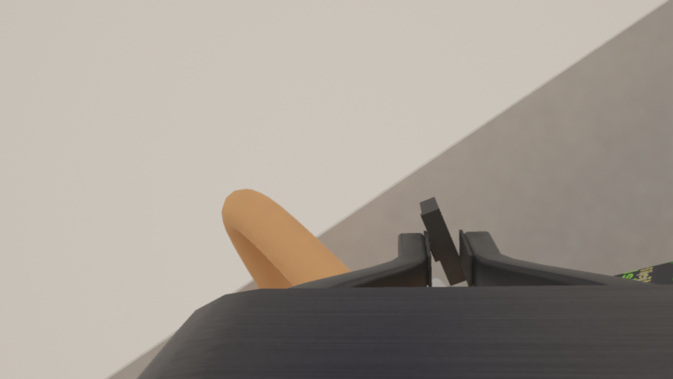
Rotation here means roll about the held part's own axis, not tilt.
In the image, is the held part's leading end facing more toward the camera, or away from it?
away

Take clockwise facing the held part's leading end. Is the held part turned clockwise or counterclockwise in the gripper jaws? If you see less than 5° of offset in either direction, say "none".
clockwise

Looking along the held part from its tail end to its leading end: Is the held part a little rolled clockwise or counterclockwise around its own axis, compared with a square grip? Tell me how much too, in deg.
21° counterclockwise

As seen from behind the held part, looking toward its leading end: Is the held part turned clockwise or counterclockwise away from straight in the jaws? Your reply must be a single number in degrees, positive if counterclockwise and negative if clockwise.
21

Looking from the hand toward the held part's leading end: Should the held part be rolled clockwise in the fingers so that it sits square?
yes
